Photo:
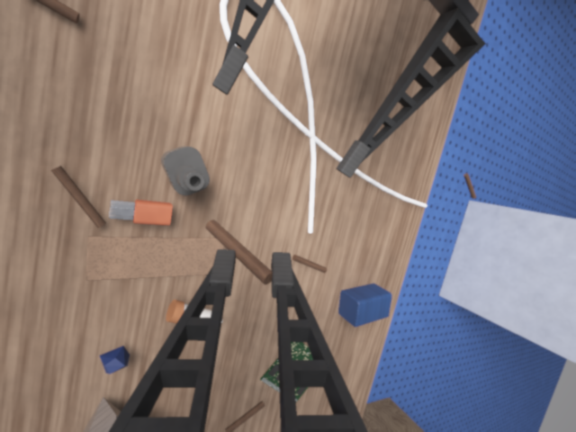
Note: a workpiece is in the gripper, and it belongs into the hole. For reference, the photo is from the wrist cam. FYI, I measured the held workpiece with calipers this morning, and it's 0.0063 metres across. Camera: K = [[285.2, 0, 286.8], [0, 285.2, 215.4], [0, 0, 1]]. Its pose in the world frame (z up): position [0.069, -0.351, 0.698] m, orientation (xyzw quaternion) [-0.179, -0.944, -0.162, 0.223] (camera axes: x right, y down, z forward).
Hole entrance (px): (195, 181)
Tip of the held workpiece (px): (211, 225)
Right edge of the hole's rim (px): (200, 181)
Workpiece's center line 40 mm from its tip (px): (261, 271)
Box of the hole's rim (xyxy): [189, 176, 200, 186]
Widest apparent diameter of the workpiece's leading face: 13 px
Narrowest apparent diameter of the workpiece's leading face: 8 px
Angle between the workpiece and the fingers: 41°
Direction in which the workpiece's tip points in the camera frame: [-0.69, -0.49, 0.54]
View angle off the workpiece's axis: 47°
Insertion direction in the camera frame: [-0.48, -0.23, 0.85]
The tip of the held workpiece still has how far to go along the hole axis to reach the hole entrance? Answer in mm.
Hard to tell from nearly end-on: roughly 37 to 57 mm. A side view would help.
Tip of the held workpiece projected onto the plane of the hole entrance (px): (193, 207)
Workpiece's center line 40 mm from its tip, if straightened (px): (236, 250)
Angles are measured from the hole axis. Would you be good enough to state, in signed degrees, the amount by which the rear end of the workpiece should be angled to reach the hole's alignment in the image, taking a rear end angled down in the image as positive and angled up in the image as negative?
-19°
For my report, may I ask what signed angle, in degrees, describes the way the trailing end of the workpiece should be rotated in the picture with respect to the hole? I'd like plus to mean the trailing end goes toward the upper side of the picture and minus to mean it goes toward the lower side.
+19°
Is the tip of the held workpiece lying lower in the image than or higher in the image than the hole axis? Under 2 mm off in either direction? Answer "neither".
Lower
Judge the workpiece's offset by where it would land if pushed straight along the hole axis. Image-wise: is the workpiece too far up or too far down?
Too far down
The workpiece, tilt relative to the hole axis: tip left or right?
Left
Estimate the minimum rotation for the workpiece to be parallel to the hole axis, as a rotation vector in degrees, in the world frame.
[24, 11, 0]
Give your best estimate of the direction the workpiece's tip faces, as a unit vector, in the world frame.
[0.18, -0.40, -0.90]
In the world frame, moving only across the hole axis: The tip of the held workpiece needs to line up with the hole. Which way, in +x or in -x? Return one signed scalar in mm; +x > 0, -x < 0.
-7.4
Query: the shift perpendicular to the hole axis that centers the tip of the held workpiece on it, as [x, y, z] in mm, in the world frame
[-7.4, -15.1, 0.0]
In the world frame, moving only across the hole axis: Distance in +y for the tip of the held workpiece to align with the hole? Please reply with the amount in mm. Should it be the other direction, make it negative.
-15.1
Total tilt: 26°
